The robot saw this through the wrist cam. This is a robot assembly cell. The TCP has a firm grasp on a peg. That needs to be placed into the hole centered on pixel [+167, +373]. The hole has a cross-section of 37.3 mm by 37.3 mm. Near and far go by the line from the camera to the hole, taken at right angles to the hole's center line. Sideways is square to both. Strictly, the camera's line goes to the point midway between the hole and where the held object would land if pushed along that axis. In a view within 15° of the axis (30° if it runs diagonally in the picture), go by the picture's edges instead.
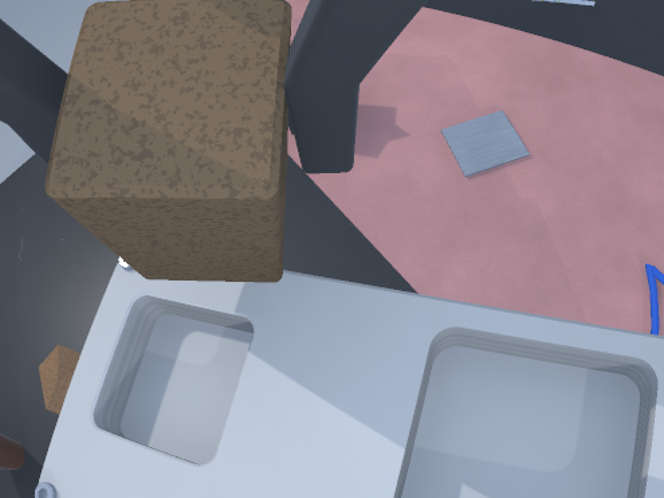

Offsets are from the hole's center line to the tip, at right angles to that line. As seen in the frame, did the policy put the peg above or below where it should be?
Above

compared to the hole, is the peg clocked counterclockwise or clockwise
counterclockwise

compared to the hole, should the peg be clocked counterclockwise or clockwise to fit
clockwise

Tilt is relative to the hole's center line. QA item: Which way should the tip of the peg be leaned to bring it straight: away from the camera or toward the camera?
The tip should be leaned 22° toward the camera.

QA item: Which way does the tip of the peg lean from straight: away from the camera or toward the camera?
The tip leans 22° away from the camera.
